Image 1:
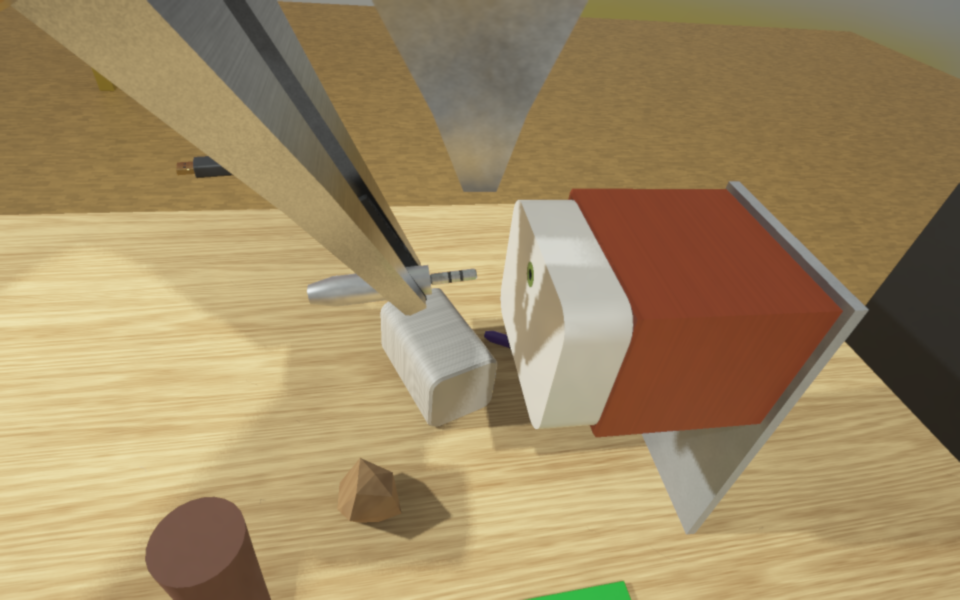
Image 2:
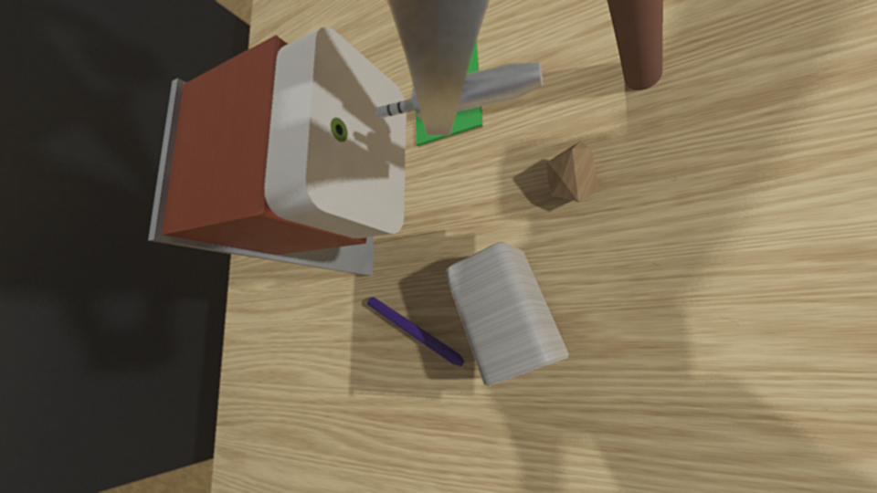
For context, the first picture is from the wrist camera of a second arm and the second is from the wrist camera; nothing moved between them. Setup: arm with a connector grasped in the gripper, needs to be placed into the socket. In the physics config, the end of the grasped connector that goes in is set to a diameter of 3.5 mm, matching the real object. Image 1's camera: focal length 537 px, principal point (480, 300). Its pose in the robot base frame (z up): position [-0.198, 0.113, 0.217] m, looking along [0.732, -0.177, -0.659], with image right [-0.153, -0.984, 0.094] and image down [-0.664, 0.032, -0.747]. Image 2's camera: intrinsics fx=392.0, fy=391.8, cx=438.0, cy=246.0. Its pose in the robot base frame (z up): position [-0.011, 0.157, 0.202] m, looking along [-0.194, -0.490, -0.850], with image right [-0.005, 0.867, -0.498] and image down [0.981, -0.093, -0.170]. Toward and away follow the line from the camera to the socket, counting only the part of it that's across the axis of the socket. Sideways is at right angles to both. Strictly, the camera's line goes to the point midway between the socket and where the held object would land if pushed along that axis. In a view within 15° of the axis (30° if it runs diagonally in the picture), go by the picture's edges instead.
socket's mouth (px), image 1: (530, 274)
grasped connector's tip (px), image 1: (476, 273)
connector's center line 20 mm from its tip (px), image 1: (410, 282)
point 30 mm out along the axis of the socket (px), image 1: (433, 276)
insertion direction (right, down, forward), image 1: [0.98, -0.03, 0.18]
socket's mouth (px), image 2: (339, 129)
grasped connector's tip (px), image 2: (377, 113)
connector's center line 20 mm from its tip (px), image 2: (437, 98)
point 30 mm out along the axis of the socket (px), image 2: (415, 105)
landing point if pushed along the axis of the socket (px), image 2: (336, 126)
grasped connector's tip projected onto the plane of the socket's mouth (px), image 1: (531, 272)
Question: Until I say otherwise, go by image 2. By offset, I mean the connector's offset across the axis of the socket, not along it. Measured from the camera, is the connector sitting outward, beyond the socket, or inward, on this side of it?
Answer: Inward
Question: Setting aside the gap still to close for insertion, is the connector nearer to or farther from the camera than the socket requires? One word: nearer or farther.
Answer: nearer
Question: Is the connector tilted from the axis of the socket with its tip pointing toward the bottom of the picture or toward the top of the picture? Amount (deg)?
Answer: 4° up
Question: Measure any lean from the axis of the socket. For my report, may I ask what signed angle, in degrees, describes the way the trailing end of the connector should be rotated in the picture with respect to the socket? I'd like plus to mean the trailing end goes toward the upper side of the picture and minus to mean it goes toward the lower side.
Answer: +4°
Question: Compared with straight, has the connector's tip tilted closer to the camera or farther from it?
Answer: Closer to the camera.
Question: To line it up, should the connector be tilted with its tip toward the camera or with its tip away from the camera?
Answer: Tilt it 6° with its tip away from the camera.
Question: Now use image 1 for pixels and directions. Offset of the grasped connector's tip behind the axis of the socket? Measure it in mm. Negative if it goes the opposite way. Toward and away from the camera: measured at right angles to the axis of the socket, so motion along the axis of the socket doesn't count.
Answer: -1
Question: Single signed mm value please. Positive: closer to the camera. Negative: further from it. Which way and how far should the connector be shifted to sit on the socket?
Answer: -1
